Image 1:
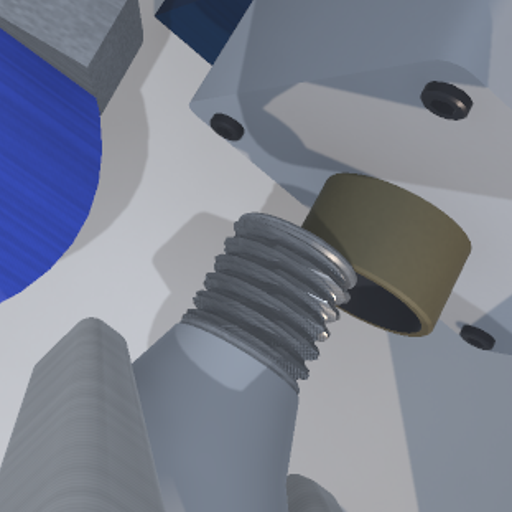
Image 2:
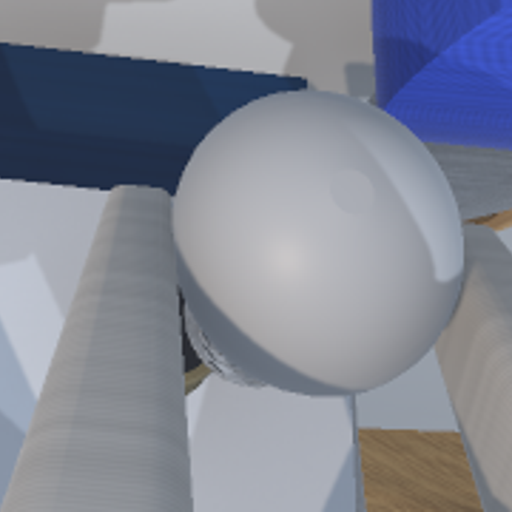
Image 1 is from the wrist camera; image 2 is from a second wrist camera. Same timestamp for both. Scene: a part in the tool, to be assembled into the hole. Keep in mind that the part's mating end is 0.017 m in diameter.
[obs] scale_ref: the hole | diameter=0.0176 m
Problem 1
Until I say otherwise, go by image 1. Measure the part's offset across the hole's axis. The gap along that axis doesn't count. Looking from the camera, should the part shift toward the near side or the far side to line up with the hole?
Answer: Far side

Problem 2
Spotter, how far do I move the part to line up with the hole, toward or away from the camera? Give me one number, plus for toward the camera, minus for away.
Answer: -6.8 mm
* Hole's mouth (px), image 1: [355, 295]
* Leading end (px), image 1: [298, 247]
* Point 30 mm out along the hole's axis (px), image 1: [247, 503]
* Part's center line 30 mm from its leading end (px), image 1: [183, 457]
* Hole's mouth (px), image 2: [159, 301]
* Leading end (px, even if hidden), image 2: [246, 316]
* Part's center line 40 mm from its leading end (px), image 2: [324, 223]
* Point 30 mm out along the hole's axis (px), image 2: [196, 234]
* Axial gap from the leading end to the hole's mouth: 0.2 mm
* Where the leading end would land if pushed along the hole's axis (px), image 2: [246, 316]
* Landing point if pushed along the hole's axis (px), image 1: [298, 246]

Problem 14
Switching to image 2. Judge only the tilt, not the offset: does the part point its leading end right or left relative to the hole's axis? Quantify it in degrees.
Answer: 0°
